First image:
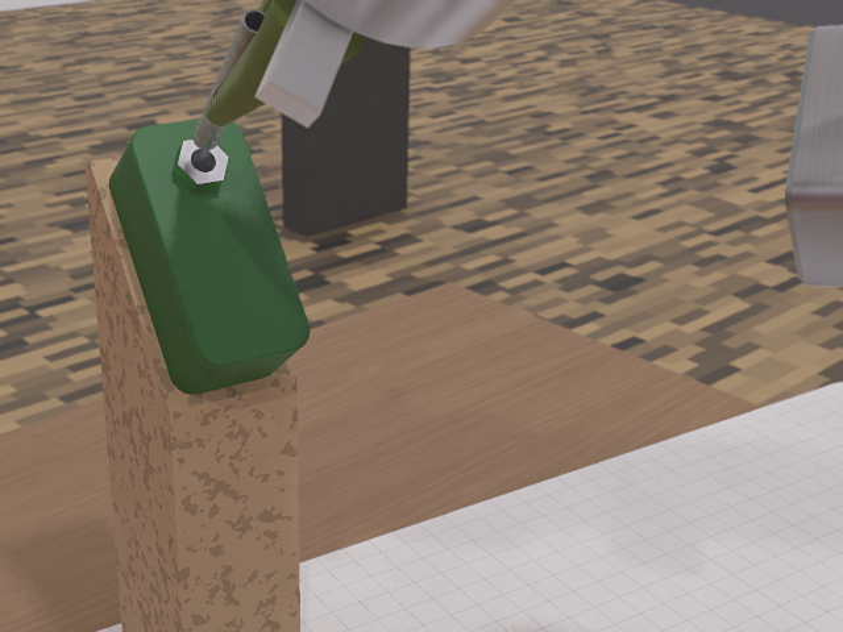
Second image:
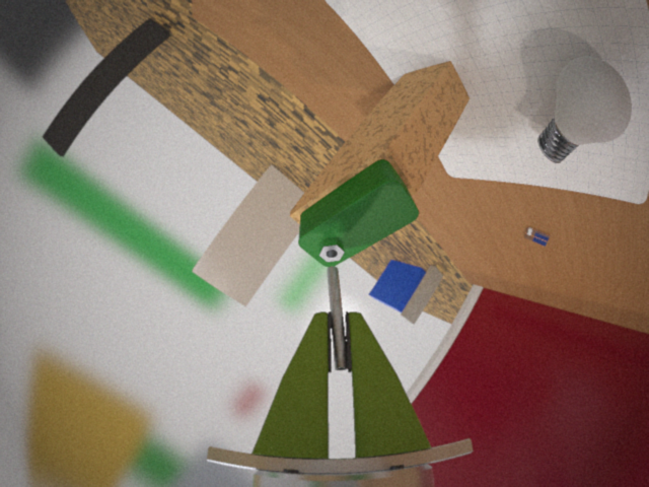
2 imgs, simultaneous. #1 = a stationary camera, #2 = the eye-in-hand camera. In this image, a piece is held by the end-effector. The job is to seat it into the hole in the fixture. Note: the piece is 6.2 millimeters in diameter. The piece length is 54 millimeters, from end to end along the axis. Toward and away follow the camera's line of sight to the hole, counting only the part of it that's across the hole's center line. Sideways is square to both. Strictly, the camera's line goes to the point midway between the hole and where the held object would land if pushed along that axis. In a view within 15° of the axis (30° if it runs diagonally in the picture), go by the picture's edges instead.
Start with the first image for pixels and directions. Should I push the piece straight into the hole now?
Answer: Not yet. Tilt the piece's rear end 5° right and 3° away from the camera, pivoting on its leading end. Move the piece 2.5 mm right. Then guide it straight in.
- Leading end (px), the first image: (205, 139)
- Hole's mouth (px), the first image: (203, 160)
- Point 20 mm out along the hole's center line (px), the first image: (227, 124)
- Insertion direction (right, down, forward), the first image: [-0.43, 0.33, 0.84]
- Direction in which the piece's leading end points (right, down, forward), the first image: [-0.34, 0.34, 0.87]
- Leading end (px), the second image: (332, 269)
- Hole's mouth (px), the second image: (331, 253)
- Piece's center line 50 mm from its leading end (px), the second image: (340, 360)
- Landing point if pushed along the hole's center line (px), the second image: (331, 256)
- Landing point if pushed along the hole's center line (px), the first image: (194, 156)
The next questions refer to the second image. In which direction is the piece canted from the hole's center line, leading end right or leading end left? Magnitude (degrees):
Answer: Left, 2°
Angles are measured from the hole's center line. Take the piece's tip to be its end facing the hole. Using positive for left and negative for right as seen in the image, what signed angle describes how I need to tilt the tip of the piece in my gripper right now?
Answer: -2°
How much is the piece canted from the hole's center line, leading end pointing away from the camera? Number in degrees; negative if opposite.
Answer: -5
